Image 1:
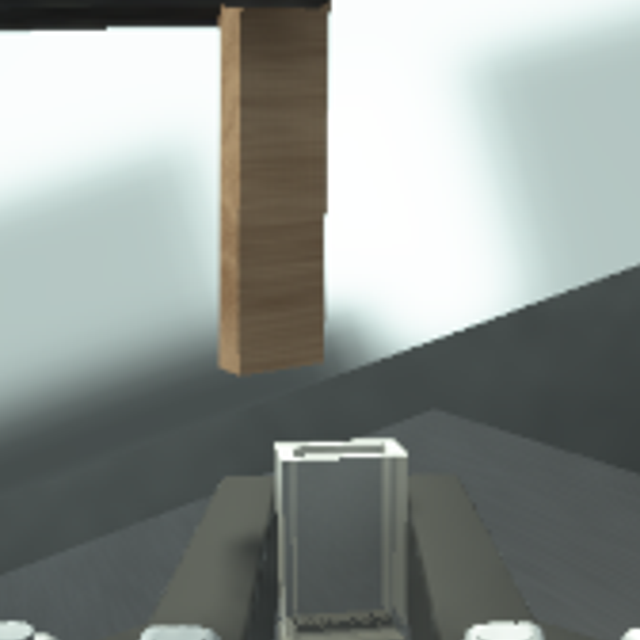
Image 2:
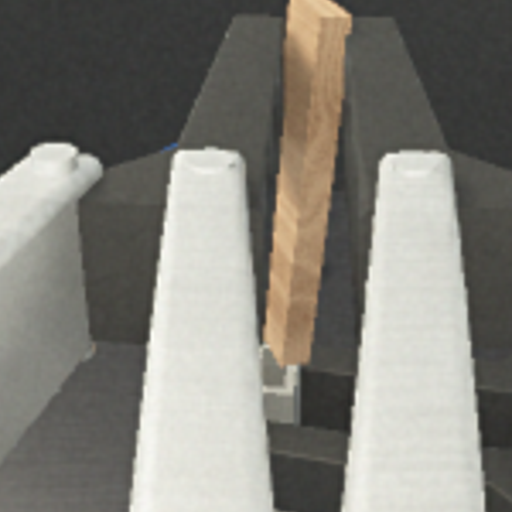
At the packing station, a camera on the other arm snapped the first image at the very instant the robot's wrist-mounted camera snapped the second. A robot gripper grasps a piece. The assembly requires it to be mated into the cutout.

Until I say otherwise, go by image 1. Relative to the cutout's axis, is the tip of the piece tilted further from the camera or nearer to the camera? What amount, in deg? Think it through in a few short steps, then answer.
If it were straight, the piece would be seen about 81° from end-on
It's seen about 75° from end-on
Its back end leans 81 - 75 = 6° nearer to the camera, so its tip points further from the camera
So: 6° further
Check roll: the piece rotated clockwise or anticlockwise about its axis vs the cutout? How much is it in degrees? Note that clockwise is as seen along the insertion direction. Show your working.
Across its tip, its midline runs from (229, 371) to (313, 358)
Matched to the cutout, that would run from (223, 365) to (320, 363)
So it's rolled about 26° anticlockwise
So: 26° anticlockwise
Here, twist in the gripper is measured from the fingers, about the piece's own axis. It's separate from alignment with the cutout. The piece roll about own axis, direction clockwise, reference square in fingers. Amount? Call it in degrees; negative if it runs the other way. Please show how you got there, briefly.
Across its tip, its midline runs from (229, 371) to (313, 358)
Square in the fingers, that would run from (223, 366) to (320, 363)
So it's rolled about 22° anticlockwise
So: -22
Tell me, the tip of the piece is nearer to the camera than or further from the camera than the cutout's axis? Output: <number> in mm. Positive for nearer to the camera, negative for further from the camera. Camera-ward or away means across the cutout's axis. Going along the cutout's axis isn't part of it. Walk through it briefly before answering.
Image 1: tip at (272, 364), cutout at (339, 449)
Image 2: tip at (282, 344), cutout at (273, 366)
Let g be the gap along the axis, d the offset away from image 1's camera, and s the offset to the right in image 1
s ≈ -8.4 mm
In image 1 it looks 10.6 mm out along the axis: 0.97 g + 0.24 d + 0.01 s = 10.6
In image 2 it looks 1.7 mm across the axis (right is positive): -0.97 d + 0.23 s = 1.7
Solving: g = 11.9 mm, d = -3.7 mm
So: 3.7
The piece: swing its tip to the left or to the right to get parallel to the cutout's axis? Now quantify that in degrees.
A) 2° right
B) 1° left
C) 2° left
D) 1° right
A
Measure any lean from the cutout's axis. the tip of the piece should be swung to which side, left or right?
right
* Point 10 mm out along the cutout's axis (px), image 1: (338, 373)
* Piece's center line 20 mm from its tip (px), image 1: (273, 203)
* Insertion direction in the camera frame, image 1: [0.01, 0.98, 0.18]
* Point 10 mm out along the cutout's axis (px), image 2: (272, 324)
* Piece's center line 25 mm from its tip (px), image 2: (296, 220)
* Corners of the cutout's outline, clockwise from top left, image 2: (262, 347), (290, 348), (284, 387), (255, 386)
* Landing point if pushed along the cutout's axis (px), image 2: (283, 396)
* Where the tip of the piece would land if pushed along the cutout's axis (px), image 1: (274, 457)
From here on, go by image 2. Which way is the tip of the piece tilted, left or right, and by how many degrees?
Left, 6 degrees
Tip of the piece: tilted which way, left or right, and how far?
6° to the left
